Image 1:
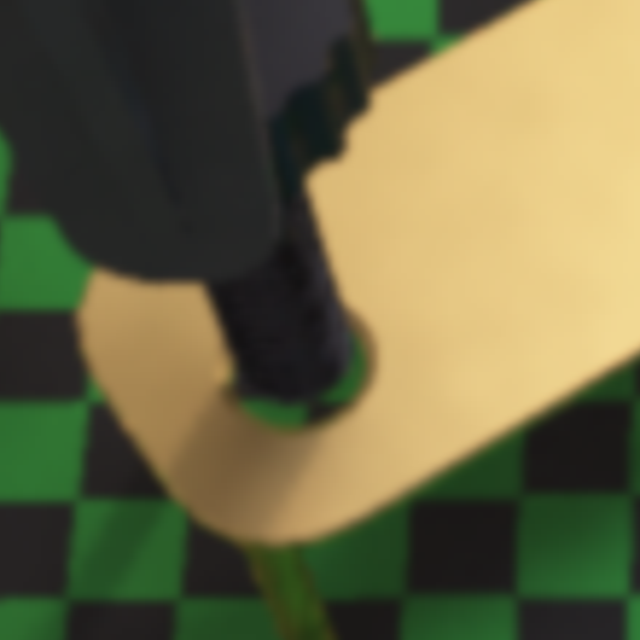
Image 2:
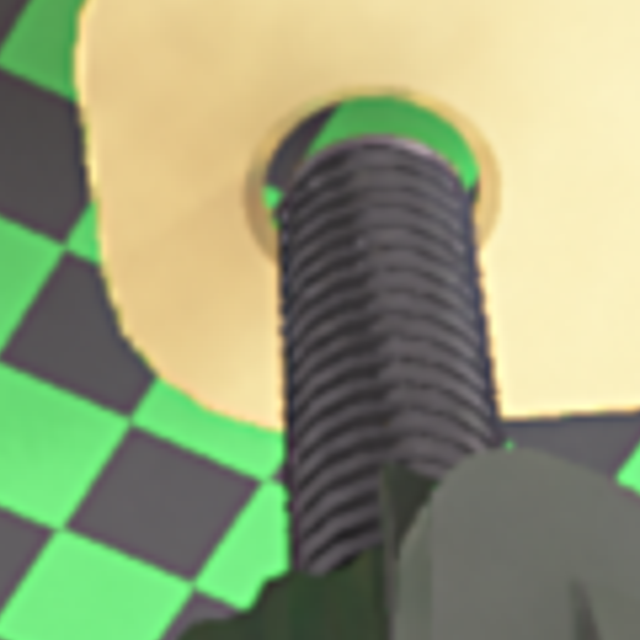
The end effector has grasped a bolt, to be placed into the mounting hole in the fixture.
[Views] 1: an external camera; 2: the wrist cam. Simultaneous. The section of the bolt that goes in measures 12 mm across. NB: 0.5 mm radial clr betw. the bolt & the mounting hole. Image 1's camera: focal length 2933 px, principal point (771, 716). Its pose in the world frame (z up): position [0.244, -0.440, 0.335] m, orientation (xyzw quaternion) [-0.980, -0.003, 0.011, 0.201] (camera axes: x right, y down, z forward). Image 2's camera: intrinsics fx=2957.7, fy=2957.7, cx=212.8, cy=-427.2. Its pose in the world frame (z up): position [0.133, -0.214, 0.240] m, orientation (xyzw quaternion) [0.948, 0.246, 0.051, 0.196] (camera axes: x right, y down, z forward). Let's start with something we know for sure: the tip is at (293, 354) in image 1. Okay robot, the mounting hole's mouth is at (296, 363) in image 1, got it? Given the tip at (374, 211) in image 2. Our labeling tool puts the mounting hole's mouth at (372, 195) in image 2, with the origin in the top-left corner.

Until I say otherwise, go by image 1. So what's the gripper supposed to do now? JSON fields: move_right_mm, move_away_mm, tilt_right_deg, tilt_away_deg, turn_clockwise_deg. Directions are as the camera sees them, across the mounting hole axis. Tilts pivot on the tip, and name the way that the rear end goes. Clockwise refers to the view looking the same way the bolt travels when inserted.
{"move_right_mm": 0.0, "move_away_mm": 0.0, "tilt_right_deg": 0, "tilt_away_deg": 0, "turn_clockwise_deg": 0}
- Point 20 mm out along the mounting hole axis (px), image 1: (258, 249)
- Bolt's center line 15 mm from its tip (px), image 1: (265, 269)
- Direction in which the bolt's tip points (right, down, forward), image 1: [0.02, 0.39, 0.92]
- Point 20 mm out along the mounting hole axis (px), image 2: (391, 416)
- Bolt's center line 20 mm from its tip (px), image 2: (393, 436)
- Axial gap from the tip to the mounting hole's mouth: 1.7 mm
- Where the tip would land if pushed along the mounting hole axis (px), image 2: (372, 195)
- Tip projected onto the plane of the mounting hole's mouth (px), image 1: (296, 363)
